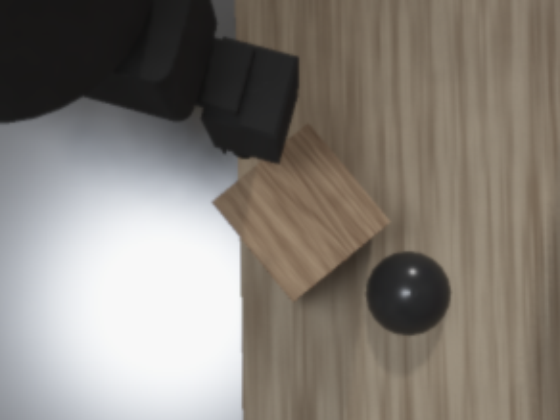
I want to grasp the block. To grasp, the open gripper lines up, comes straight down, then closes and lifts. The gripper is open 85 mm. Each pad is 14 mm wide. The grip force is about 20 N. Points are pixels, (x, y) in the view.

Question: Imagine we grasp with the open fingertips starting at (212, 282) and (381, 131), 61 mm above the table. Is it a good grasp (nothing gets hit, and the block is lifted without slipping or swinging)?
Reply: Yes
